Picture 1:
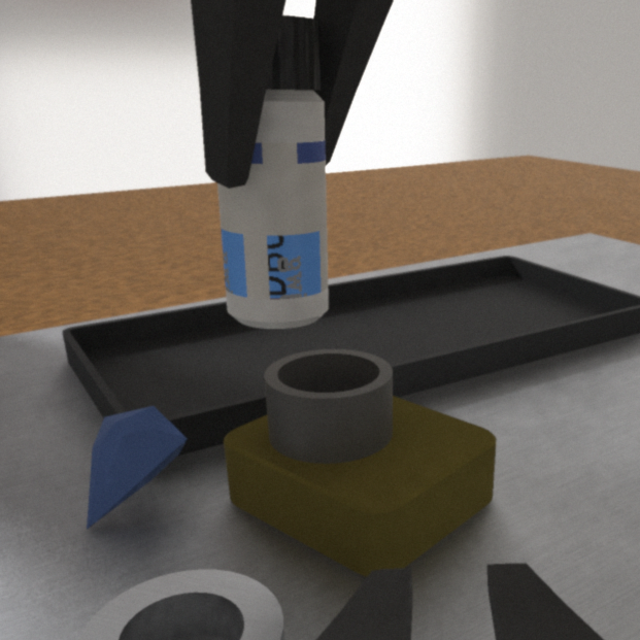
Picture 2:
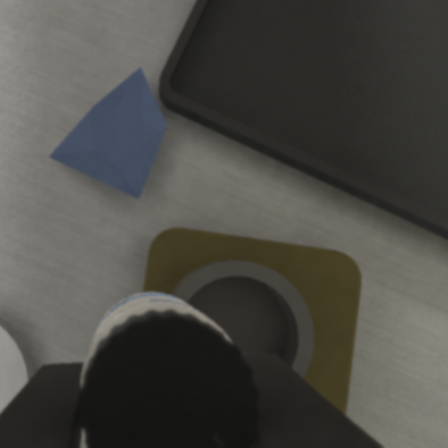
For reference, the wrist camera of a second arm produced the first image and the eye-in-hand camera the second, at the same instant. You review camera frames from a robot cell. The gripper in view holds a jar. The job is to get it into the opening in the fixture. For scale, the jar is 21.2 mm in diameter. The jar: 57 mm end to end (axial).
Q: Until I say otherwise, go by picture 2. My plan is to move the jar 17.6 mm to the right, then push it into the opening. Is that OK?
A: No. Tilt the jar's rear end 2 degrees to the left, pivoting on its leading end. Then make that move, and push it straight in.
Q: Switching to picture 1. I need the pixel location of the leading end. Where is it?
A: (278, 316)
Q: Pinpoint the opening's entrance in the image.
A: (328, 371)
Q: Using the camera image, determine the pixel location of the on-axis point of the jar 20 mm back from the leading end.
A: (274, 221)
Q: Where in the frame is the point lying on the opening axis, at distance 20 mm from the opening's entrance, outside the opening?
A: (325, 292)
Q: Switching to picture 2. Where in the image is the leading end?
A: (151, 350)
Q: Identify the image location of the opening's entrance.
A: (237, 336)
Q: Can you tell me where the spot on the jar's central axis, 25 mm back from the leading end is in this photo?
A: (157, 368)
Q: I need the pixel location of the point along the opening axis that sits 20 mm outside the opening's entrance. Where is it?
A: (249, 347)
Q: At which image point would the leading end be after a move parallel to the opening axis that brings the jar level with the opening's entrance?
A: (151, 339)
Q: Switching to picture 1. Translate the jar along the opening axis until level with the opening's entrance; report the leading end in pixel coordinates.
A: (284, 398)
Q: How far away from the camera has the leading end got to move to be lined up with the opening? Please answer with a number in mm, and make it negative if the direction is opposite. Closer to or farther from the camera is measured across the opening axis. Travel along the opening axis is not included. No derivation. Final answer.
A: 14.1
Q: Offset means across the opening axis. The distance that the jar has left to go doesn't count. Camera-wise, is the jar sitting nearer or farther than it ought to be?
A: nearer
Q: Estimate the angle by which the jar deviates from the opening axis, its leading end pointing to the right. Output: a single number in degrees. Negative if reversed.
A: -1
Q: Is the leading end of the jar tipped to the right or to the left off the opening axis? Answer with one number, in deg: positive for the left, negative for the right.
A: 1
